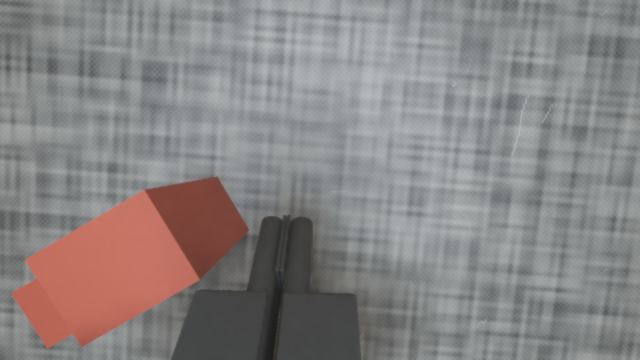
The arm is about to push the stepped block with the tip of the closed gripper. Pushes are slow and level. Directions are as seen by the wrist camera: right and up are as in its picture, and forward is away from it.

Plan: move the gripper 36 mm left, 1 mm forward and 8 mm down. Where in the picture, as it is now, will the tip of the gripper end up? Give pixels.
(178, 261)

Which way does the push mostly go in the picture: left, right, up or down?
left

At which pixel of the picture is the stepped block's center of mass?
(147, 252)

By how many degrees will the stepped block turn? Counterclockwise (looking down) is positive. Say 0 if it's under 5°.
0
